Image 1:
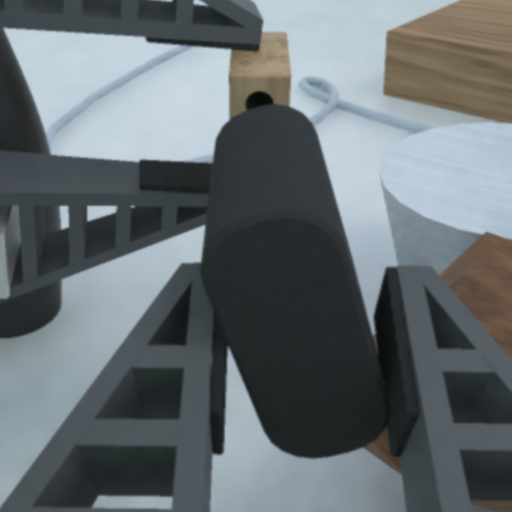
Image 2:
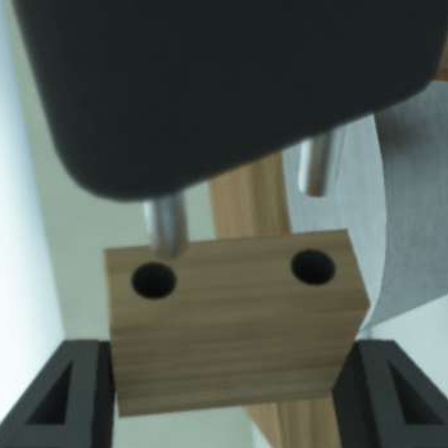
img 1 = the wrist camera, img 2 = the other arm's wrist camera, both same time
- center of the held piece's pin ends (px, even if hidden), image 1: (282, 170)
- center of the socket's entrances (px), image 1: (258, 150)
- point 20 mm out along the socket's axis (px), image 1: (258, 204)
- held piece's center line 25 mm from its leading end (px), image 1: (289, 233)
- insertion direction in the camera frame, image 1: [0.00, -0.57, 0.82]
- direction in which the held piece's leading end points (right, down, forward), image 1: [-0.01, -0.49, 0.87]
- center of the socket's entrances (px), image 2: (234, 273)
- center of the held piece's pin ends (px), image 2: (244, 216)
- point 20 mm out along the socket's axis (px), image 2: (253, 149)
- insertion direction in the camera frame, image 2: [-0.02, 0.53, 0.85]
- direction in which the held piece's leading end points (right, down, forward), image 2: [0.08, 0.53, 0.84]
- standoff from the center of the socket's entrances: 4.9 mm
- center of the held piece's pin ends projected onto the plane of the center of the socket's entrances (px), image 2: (240, 242)
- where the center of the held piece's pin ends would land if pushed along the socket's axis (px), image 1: (281, 158)
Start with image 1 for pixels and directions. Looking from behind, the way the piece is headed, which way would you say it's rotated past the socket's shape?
Counterclockwise.
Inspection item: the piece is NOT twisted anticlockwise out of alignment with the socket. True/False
False
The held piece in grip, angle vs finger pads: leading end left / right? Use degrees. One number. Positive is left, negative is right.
0.5
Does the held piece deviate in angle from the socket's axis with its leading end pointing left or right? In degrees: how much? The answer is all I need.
0.8° left
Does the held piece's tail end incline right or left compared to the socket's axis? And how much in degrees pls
0.8° right
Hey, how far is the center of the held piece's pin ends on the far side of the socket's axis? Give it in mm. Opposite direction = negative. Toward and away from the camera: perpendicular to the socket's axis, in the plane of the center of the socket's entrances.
1.8
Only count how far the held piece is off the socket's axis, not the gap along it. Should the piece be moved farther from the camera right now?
No
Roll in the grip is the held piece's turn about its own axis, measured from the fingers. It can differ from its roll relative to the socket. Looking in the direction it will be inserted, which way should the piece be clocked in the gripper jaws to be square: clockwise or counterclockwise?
Clockwise
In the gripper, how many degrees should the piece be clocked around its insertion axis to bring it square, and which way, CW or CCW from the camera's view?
18.3° CW
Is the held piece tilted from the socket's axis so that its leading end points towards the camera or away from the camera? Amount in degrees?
5.3° away
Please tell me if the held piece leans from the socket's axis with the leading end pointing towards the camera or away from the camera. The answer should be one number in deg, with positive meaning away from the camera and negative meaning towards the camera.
5.3
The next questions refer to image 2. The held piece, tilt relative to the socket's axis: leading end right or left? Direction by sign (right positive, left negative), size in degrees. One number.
5.3
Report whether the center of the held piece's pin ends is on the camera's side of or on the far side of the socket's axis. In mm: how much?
4.8 mm to the far side
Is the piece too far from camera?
Yes
